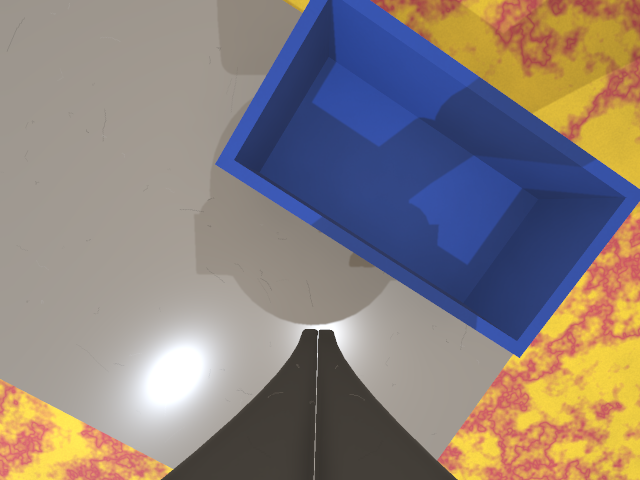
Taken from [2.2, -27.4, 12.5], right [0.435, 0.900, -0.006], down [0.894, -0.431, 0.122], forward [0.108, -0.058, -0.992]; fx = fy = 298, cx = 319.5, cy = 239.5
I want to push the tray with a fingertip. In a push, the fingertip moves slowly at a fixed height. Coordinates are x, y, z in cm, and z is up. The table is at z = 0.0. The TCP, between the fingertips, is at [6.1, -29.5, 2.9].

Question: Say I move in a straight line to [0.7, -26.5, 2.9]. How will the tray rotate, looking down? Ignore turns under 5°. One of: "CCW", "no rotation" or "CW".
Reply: CW
